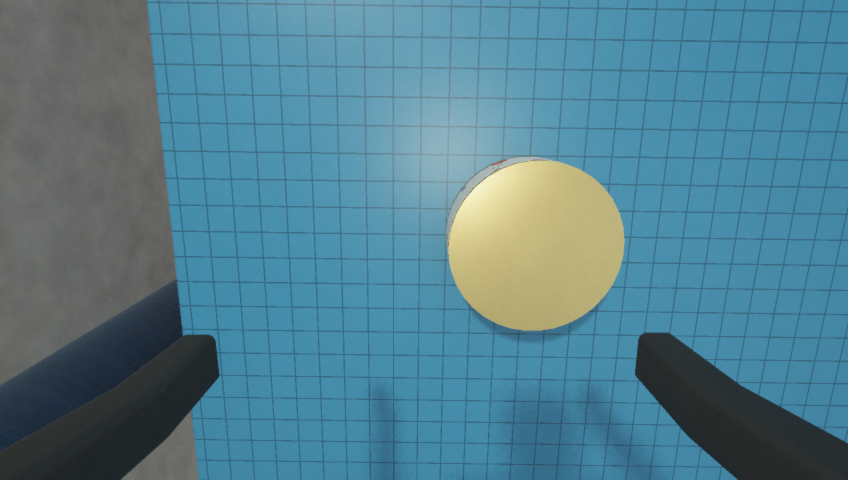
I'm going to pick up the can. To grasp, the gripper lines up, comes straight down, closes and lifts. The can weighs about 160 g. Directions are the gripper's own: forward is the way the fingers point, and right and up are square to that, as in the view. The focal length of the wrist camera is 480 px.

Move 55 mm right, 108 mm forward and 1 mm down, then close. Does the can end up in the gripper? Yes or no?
No

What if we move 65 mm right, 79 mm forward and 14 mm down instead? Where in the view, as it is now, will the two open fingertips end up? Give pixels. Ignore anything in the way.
[454, 301] and [708, 299]

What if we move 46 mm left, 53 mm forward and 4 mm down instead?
[154, 301] and [446, 300]
